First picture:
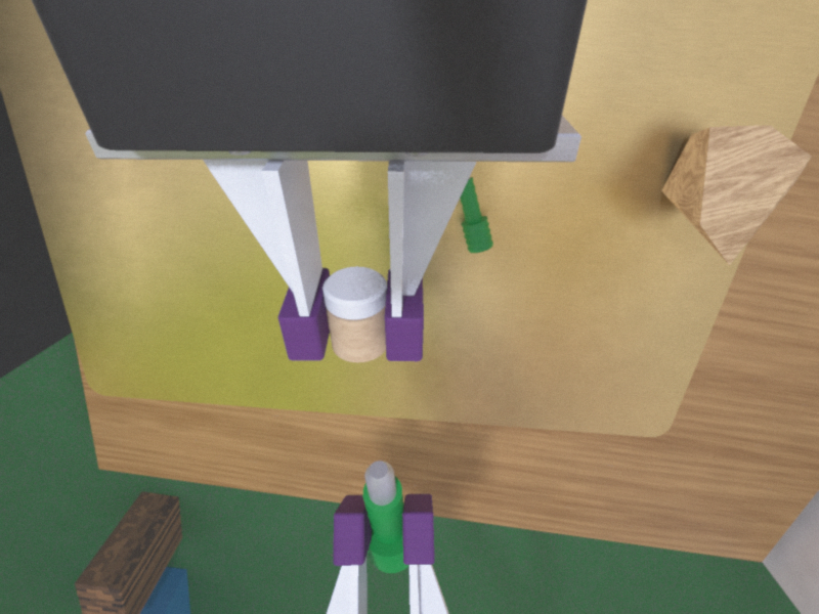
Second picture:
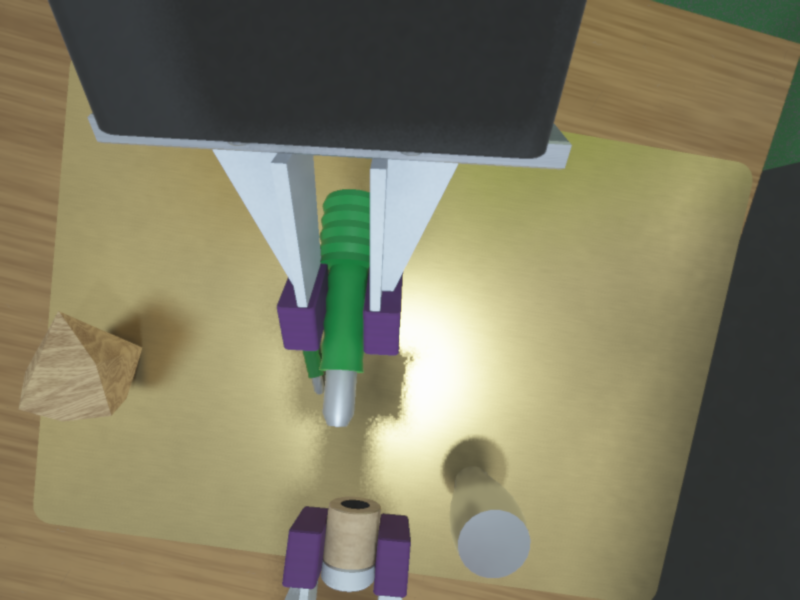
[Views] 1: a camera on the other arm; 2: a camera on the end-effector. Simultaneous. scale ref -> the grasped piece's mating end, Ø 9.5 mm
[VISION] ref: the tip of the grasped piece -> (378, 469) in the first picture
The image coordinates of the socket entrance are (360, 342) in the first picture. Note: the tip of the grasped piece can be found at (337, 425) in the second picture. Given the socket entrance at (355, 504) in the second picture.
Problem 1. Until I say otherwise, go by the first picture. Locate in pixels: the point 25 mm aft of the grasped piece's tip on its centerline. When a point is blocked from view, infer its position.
(384, 501)

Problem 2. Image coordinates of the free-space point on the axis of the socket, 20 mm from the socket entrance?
(364, 382)

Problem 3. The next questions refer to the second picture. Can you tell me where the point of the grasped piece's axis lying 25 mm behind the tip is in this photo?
(344, 342)

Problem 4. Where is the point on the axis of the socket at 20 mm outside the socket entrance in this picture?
(361, 445)

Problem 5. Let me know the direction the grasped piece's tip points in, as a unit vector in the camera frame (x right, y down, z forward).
[-0.05, 0.97, -0.23]

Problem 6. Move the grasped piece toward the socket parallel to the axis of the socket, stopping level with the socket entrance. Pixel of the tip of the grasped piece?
(325, 532)

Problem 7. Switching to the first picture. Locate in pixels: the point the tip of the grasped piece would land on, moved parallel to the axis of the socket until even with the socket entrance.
(374, 413)

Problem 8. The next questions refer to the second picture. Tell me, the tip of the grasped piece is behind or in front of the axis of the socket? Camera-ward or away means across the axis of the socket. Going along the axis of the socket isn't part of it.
in front

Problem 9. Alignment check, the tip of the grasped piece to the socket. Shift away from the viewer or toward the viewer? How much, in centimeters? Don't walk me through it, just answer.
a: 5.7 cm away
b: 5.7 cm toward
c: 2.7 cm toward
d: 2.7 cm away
d

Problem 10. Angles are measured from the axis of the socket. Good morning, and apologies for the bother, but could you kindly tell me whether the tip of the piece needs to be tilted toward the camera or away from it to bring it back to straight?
Away

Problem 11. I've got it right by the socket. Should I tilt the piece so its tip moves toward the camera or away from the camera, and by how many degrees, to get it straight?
Tip away from the camera, 4°

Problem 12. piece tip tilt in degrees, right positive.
2

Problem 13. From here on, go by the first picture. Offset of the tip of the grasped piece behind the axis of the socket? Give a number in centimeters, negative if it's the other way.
-2.8

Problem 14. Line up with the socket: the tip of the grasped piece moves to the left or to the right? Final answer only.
left

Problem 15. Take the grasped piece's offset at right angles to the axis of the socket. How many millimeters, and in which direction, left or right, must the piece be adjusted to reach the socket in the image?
2 mm, left
